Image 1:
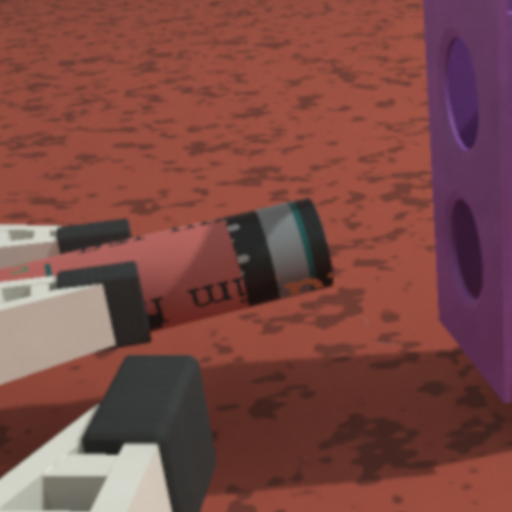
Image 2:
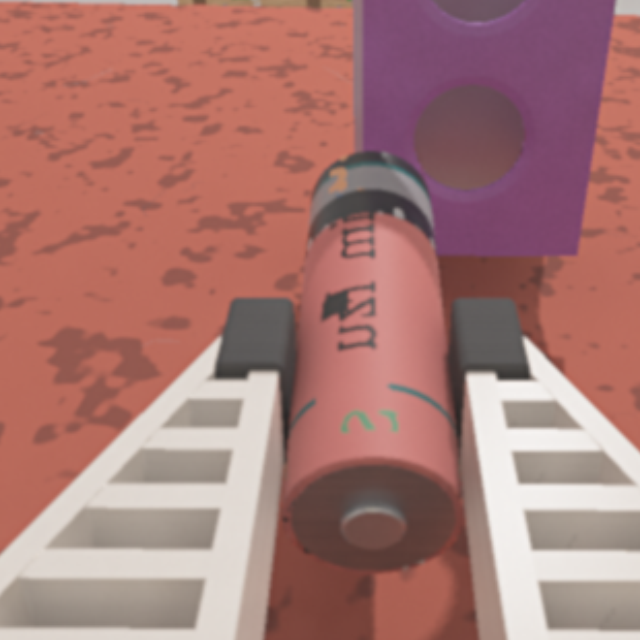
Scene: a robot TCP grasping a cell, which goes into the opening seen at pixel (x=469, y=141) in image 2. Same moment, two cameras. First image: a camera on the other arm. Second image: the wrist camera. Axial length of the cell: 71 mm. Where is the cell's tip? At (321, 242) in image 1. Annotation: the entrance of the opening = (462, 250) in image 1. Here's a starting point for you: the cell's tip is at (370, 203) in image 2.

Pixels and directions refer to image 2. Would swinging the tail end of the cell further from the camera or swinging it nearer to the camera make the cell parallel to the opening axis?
nearer
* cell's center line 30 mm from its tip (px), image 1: (192, 273)
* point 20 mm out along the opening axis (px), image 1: (375, 263)
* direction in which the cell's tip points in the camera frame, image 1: [0.93, -0.27, 0.24]
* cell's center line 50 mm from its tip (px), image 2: (372, 400)
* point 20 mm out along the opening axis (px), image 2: (479, 182)
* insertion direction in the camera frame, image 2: [0.00, -0.56, 0.83]
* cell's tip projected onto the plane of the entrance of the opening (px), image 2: (371, 144)
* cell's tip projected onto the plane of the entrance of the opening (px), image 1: (436, 225)
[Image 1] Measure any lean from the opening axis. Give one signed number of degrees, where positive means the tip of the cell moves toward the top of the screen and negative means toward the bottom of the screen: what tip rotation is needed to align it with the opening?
-5.3
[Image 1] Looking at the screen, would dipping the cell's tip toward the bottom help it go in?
Yes
